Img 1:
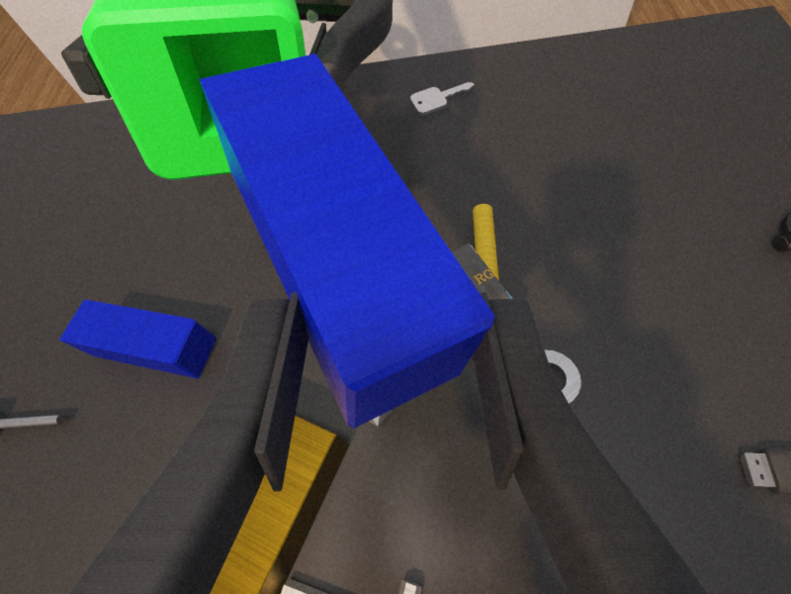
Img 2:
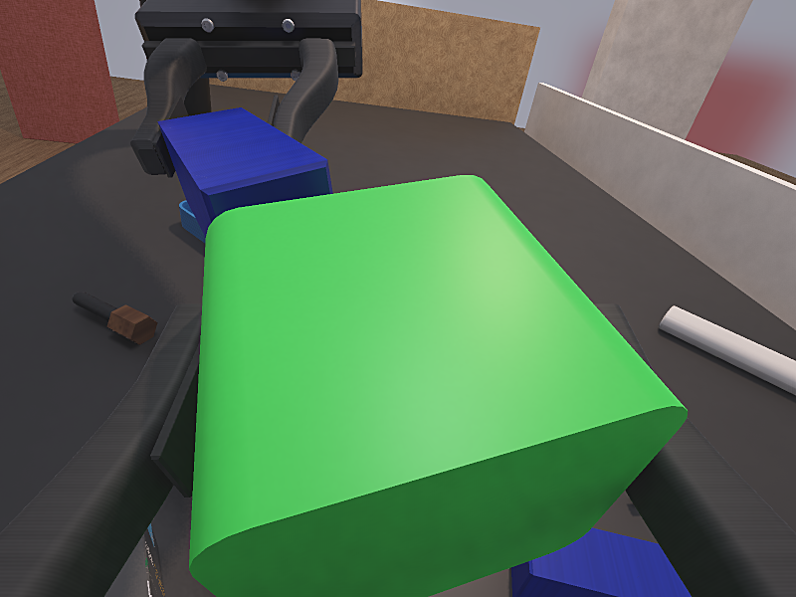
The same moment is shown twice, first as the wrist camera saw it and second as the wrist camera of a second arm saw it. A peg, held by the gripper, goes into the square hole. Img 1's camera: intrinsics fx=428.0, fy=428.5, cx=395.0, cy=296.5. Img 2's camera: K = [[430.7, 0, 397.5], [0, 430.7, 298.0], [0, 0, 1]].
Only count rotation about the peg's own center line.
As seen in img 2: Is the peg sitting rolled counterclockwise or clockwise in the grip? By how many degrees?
Counterclockwise, 5°

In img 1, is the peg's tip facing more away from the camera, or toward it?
Away
